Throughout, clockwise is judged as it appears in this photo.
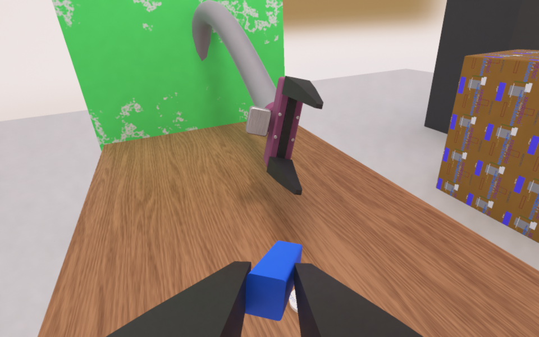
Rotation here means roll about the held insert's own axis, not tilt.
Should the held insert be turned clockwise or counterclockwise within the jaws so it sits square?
counterclockwise

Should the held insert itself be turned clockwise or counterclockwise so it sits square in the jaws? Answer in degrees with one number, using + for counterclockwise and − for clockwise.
6
